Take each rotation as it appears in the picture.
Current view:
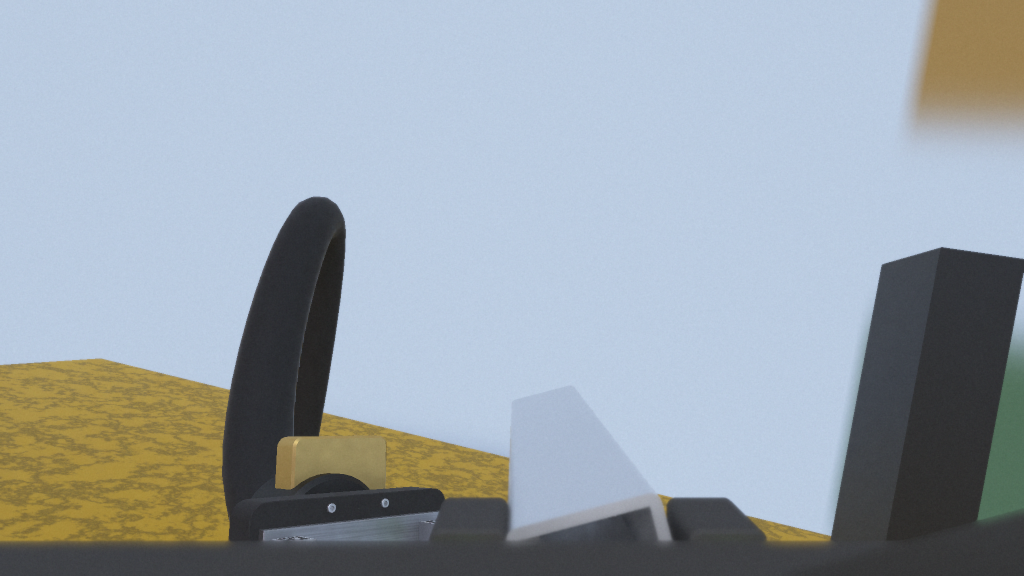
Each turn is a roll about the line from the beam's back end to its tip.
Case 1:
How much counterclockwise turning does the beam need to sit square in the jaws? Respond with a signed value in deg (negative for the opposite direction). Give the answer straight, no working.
-15
